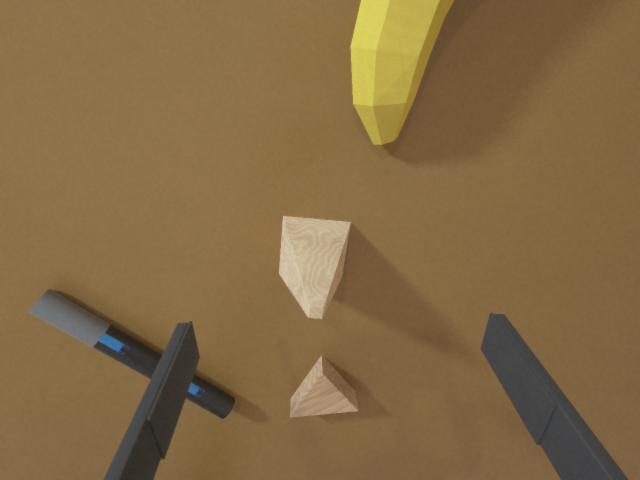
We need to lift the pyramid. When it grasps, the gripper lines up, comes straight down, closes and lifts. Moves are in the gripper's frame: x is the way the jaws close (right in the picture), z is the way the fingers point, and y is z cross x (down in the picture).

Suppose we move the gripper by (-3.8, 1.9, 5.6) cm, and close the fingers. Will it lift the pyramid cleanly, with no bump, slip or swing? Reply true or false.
true

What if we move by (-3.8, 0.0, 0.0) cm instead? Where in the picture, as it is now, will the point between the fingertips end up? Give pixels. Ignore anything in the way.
(231, 338)

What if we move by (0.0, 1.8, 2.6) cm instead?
(335, 324)
